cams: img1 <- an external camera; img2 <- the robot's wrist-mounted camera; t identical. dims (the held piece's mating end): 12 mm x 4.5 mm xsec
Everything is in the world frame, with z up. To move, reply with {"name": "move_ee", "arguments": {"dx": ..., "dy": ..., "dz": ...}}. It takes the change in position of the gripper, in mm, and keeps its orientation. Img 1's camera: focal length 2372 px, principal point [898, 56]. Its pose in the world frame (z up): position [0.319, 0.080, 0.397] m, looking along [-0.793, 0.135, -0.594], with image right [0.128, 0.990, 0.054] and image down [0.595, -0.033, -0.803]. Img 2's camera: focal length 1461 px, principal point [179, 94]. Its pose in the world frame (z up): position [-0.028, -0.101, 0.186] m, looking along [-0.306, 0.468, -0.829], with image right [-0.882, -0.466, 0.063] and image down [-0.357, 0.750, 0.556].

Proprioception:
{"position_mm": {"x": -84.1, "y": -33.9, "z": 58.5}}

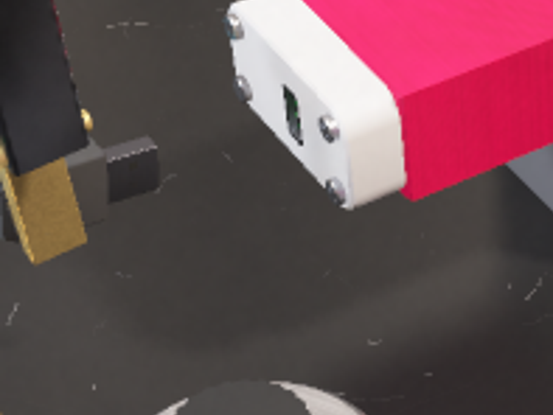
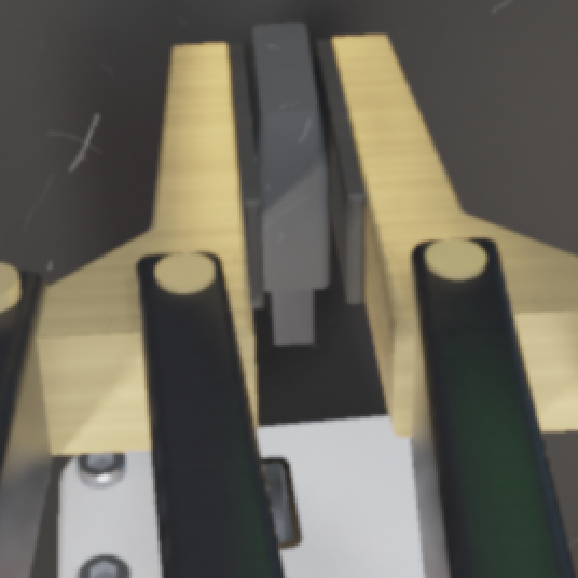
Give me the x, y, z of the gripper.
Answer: {"x": -84.1, "y": -33.9, "z": 58.5}
